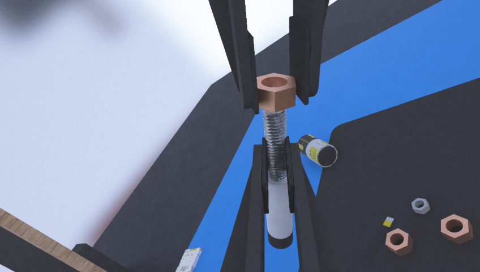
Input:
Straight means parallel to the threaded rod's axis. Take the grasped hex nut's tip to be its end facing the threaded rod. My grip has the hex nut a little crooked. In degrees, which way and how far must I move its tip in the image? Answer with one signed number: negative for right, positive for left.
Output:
-2.7°

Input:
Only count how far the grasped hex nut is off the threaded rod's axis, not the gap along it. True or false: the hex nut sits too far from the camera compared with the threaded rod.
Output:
False

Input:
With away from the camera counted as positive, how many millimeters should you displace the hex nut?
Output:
2.0 mm

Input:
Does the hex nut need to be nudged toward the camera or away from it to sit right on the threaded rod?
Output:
Away from it
